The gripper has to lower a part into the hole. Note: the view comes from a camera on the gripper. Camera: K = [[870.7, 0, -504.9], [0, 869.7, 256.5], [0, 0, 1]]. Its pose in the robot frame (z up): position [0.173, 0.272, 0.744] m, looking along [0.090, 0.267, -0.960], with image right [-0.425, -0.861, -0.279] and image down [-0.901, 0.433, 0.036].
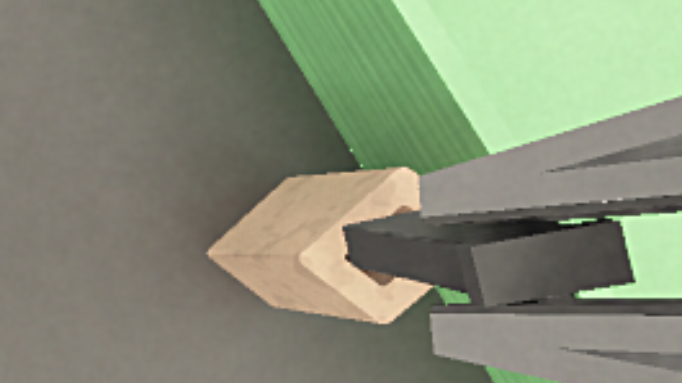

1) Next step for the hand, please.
Tilt the part's tail end 5 degrees toward the top of the picture and 5 degrees to the far side, pivoting on its tip. Roll it 33 degrees counterclockwise, as seen from its tail end. Shift the part 0.9 mm toward the bottom of the picture and 1.3 mm to the far side. Then slide it straight in.
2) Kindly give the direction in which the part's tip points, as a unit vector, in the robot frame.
[0.03, -0.12, -0.99]
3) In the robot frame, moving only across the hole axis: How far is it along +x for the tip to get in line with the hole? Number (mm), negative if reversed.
-1.4
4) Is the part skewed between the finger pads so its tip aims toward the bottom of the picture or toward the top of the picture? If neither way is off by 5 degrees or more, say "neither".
Up
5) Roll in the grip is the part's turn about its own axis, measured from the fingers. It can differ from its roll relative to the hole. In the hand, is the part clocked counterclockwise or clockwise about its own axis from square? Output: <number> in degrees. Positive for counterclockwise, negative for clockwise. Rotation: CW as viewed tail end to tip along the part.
11
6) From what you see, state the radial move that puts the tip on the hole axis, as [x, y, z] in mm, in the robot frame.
[-1.4, -0.8, 0.0]
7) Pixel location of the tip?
[390, 237]
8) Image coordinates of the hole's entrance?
[393, 246]
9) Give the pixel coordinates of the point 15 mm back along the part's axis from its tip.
[483, 253]
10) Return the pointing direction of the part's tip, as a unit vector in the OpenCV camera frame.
[0.36, -0.12, 0.92]
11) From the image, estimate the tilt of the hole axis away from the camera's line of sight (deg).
30
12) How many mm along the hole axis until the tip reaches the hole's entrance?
1.8 mm
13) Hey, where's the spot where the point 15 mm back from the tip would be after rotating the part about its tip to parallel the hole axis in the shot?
[503, 240]
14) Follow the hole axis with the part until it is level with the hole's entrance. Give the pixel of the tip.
[379, 237]
